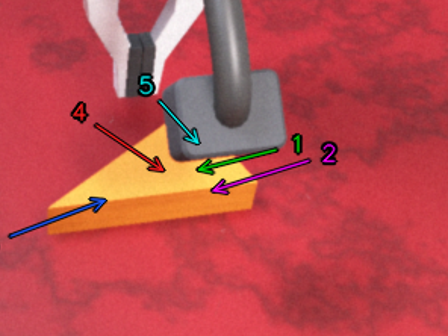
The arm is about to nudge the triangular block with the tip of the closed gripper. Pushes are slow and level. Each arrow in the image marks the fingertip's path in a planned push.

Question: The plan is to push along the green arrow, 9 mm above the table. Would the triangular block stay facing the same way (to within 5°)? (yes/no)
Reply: yes
